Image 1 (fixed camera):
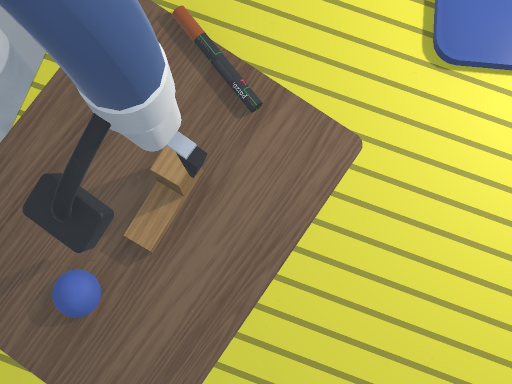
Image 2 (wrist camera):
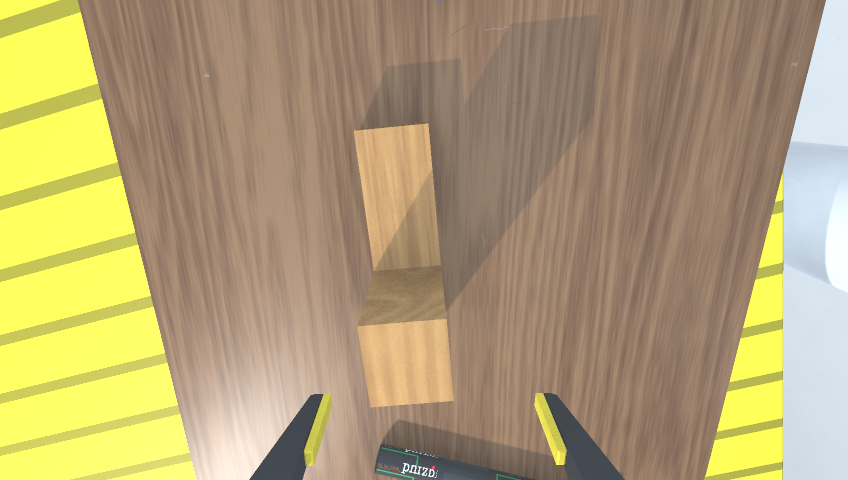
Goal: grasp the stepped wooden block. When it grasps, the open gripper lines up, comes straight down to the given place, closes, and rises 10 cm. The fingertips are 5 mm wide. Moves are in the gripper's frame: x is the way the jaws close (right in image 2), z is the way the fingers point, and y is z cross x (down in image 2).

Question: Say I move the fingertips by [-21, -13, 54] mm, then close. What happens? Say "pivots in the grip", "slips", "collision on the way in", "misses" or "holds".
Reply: holds

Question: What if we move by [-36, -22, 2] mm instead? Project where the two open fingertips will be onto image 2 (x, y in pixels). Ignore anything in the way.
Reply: [208, 334] and [418, 333]

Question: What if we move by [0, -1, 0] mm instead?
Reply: [331, 396] and [534, 395]
